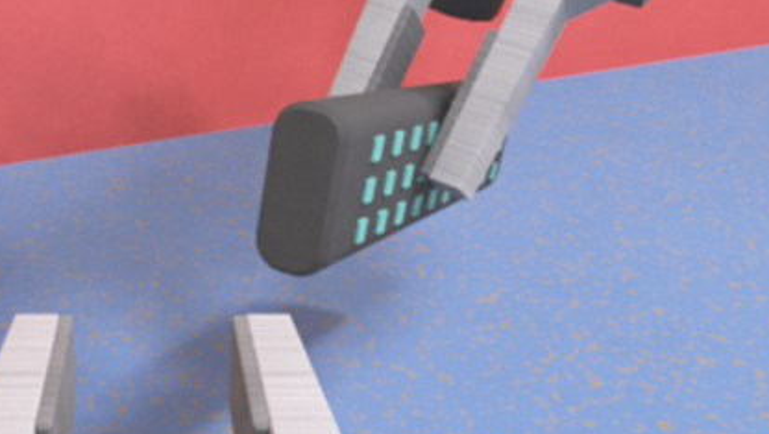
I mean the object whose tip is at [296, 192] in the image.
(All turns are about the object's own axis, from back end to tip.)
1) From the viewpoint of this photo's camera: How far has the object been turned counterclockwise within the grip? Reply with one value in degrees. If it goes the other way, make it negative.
8
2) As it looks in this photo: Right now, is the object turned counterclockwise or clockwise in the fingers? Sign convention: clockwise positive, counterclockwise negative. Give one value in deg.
-8
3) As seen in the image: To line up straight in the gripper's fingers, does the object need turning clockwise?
Yes
